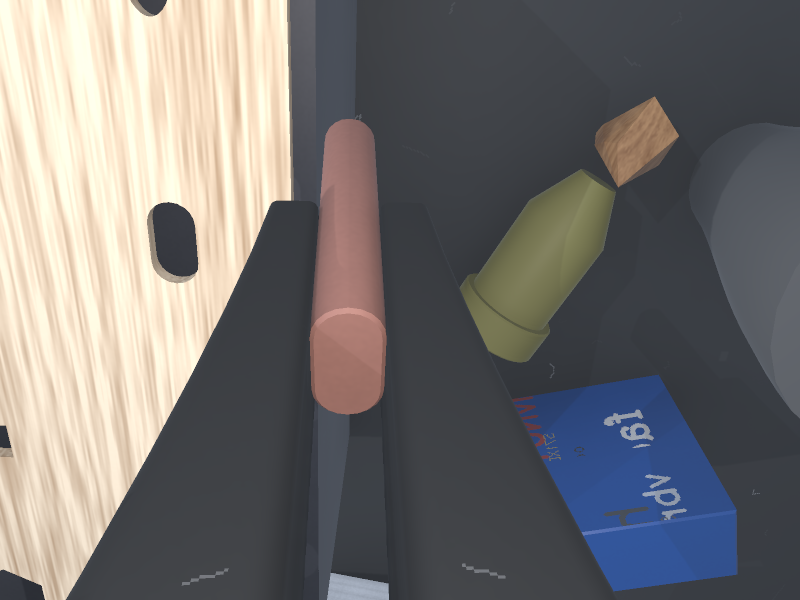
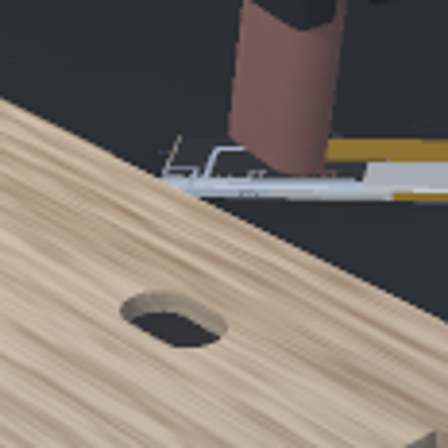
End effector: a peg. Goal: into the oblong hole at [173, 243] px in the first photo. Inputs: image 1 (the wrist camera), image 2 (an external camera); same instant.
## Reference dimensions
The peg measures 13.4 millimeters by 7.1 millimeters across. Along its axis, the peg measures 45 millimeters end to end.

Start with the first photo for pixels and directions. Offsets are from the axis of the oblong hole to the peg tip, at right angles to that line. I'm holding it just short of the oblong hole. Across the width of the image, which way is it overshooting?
To the right.
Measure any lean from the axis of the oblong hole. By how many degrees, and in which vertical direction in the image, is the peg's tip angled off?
10° up
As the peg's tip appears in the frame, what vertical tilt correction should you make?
Tip tilted down
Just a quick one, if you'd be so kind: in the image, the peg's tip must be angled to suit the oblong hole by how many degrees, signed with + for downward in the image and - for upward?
+10°
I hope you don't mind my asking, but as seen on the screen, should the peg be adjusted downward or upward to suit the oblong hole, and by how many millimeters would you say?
Downward, 15 mm
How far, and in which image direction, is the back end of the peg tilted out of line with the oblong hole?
4° to the right
